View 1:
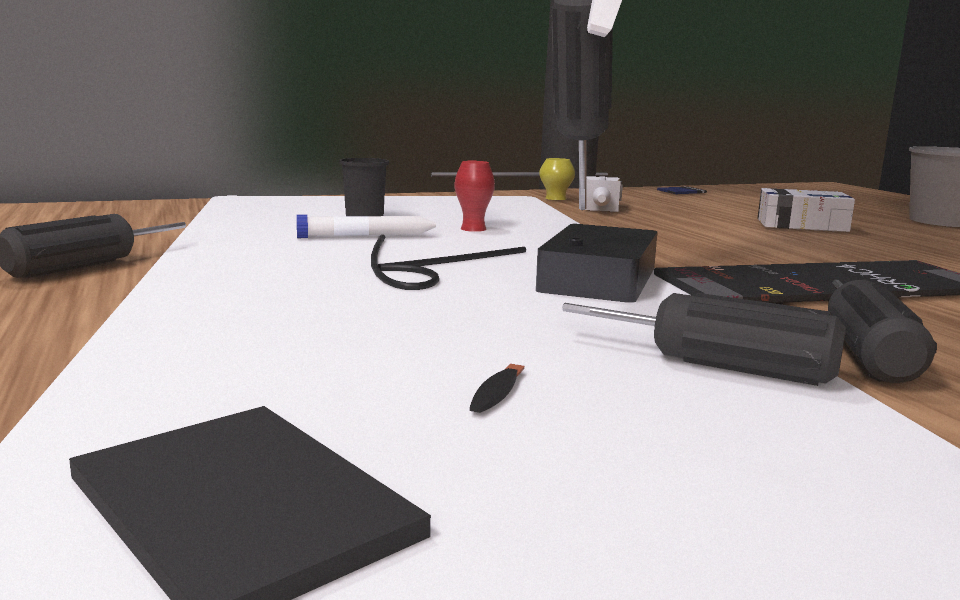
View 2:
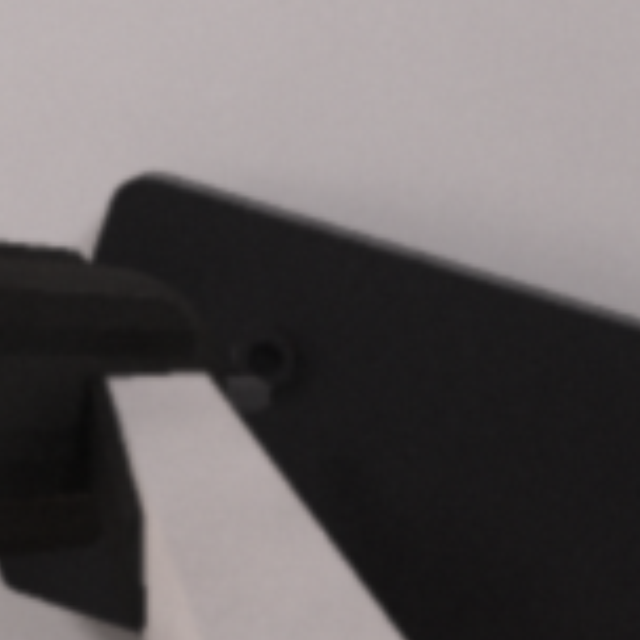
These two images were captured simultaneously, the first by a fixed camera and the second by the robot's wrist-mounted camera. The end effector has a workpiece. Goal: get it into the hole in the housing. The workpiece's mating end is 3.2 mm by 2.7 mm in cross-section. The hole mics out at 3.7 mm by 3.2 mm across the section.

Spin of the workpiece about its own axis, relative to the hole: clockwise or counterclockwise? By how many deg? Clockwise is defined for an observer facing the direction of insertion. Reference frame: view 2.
Hard to tell from this view: probably between 9° counterclockwise and 39° counterclockwise. I'd look again from closer, or from another side.
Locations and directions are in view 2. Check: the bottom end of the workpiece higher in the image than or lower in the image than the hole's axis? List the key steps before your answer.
Leading end at [256, 394], hole at [265, 359]
Gap along the axis ≈ 13.0 mm
Pushed straight in, it lands at [259, 379]
Its miss has a component of 20.3 px toward the bottom of the picture
Scale that way ≈ 10.55 px/mm
Offset = 20.3 / 10.55 = 1.9 mm
So: lower
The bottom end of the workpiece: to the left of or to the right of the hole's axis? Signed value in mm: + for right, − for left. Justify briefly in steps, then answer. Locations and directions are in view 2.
Leading end at [256, 394], hole at [265, 359]
Gap along the axis ≈ 13.0 mm
Pushed straight in, it lands at [259, 379]
Its miss has a component of 4.9 px left
Scale that way ≈ 10.84 px/mm
Offset = 4.9 / 10.84 = 0.5 mm
So: -0.5
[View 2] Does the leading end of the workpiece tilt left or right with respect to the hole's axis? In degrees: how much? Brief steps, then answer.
Leading end at [256, 394]
50 mm back along its center line: [35, 398]
If it were straight, that would be at [237, 470]
The difference has a component of 205.0 px left
At about 13.82 px/mm, that's 205.0 / 13.82 = 14.8 mm
Its tail end leans asin(14.8 / 50) = 17° that way, so its leading end points right
So: right, 17°
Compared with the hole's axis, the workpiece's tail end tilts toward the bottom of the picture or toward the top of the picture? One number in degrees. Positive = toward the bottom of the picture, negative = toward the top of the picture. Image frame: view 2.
-5
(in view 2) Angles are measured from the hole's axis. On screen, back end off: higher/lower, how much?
Higher, 5°
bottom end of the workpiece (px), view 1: [582, 209]
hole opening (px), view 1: [576, 238]
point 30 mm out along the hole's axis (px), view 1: [580, 168]
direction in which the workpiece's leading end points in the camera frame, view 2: [0.48, 0.02, 0.88]
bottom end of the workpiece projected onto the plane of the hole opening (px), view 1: [580, 238]
